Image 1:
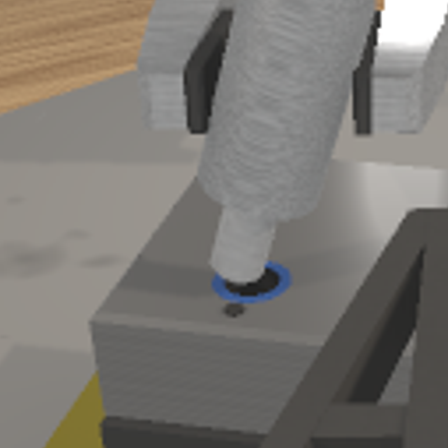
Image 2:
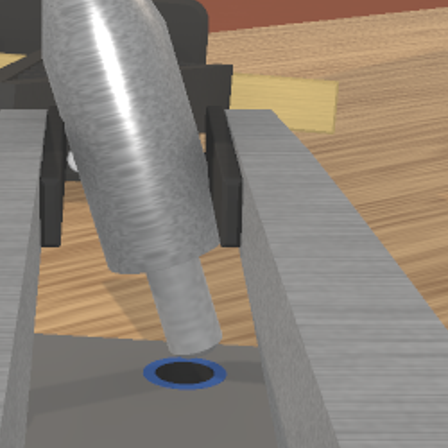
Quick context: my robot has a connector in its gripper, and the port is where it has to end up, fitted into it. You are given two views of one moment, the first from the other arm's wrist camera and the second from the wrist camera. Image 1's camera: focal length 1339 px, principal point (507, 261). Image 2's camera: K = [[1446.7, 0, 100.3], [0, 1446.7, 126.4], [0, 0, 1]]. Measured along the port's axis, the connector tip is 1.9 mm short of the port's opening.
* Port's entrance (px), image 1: (252, 281)
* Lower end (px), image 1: (235, 272)
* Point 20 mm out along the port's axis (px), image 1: (236, 108)
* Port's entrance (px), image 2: (184, 373)
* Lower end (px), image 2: (198, 350)
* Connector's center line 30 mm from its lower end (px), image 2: (111, 66)
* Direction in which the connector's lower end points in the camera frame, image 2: [0.29, 0.94, 0.20]
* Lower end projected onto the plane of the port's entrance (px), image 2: (198, 368)
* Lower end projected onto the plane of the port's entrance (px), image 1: (236, 287)

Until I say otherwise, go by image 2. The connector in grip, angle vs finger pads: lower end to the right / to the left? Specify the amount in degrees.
Right, 17°

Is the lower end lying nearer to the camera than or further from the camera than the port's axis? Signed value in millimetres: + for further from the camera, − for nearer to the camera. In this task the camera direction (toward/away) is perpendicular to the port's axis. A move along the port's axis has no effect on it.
1.4

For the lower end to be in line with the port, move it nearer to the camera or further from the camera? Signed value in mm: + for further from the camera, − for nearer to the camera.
-1.4

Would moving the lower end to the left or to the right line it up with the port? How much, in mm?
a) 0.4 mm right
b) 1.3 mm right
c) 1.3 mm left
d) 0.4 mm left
c

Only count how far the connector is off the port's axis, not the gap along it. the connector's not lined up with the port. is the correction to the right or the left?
to the left

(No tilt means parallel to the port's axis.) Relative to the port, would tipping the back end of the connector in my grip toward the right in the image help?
Yes

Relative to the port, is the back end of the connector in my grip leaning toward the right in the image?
No

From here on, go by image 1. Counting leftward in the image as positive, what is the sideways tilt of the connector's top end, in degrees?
-16°

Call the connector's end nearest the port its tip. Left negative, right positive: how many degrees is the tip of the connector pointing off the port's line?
-16°
